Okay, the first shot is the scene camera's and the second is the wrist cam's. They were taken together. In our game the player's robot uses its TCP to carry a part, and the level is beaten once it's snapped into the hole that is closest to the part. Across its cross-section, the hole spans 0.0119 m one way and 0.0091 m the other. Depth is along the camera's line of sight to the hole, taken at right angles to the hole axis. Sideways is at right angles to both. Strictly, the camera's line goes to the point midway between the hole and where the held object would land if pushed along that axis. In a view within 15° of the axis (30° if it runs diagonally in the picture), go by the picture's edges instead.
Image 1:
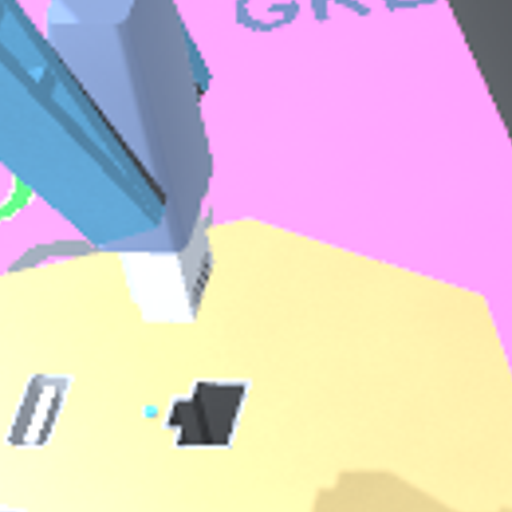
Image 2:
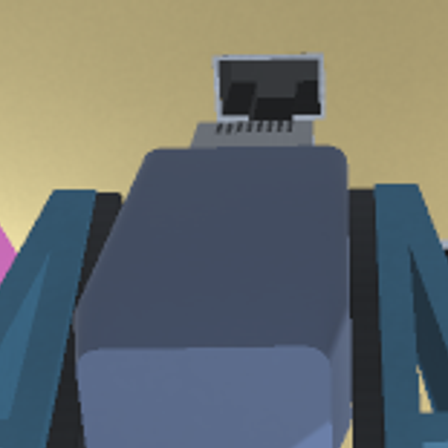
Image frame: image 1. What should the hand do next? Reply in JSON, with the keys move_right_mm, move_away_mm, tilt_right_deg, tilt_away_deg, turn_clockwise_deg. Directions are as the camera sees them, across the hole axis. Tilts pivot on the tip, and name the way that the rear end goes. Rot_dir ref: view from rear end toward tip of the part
{"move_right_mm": 0.1, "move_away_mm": 0.0, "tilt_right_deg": 0, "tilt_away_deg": 0, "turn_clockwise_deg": 0}
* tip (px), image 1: (179, 292)
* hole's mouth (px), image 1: (212, 414)
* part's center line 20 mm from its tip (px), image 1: (150, 179)
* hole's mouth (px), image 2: (269, 87)
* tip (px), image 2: (257, 151)
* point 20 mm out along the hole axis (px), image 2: (259, 141)
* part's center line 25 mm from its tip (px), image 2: (239, 249)
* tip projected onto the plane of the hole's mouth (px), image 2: (269, 88)
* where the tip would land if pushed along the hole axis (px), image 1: (211, 414)
